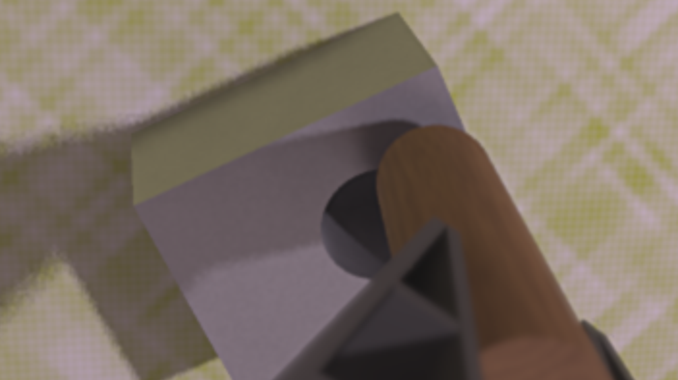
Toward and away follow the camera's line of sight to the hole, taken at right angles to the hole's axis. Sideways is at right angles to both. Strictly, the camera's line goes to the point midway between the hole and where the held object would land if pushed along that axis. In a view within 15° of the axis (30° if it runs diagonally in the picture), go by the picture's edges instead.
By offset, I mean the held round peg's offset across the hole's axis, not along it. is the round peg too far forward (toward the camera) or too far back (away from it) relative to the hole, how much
too far forward, 5.4 mm
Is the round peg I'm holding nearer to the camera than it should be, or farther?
It's nearer than it should be.
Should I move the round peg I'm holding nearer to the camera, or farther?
I should move it farther.
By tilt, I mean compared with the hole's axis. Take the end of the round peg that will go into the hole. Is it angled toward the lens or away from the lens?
Away from the lens
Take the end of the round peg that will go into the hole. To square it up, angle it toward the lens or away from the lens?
Toward the lens
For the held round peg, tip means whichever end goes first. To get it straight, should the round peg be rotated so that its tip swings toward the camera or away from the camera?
Toward the camera
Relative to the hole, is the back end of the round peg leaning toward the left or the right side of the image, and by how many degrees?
Toward the left side, 3 degrees
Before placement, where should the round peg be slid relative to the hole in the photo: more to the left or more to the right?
It should be slid more to the left.
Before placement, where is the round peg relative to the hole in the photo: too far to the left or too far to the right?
It's too far to the right.
